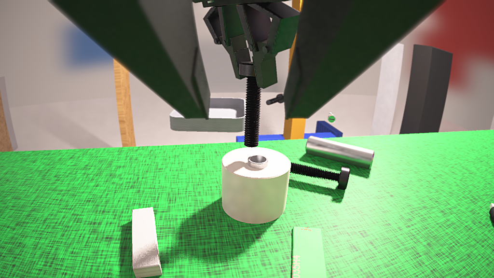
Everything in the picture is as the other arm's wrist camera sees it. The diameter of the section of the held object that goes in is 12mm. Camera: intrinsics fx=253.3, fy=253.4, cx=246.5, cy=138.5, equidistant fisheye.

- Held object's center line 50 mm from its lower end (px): (253, 83)

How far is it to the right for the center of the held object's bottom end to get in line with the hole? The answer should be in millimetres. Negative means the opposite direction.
6.1

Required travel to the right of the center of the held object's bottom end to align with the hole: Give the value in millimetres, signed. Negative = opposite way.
6.1

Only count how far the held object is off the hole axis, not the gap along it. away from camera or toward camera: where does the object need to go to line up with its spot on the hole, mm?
toward camera, 10.5 mm
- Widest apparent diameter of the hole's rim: 17 px
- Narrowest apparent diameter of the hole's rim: 7 px
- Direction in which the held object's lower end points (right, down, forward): [-0.04, 0.93, 0.37]
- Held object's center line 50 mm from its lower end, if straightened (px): (253, 83)

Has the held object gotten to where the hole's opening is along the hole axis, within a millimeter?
No
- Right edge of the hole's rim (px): (266, 159)
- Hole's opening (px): (258, 159)
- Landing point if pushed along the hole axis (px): (250, 153)
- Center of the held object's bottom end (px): (251, 144)
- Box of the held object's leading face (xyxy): [244, 142, 258, 147]
